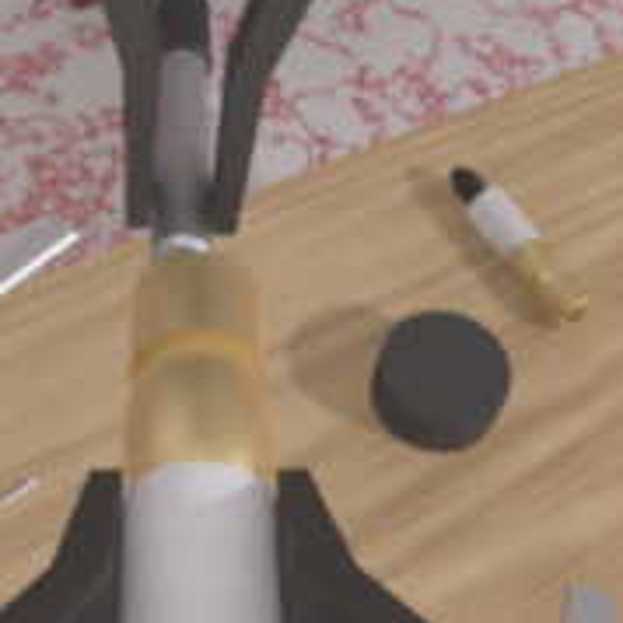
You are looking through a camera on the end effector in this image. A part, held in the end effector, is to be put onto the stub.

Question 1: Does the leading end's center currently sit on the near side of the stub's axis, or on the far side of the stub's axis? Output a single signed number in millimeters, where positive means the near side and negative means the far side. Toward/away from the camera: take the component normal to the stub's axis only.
4.9
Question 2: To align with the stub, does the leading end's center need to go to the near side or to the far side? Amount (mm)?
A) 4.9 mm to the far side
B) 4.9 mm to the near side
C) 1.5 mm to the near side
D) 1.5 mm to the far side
A
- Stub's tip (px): (181, 263)
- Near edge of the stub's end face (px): (181, 244)
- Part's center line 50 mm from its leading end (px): (199, 572)
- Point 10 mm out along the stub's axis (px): (181, 304)
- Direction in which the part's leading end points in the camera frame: [-0.01, -0.74, 0.67]
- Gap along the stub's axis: 13.4 mm
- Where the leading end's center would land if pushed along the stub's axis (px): (195, 242)
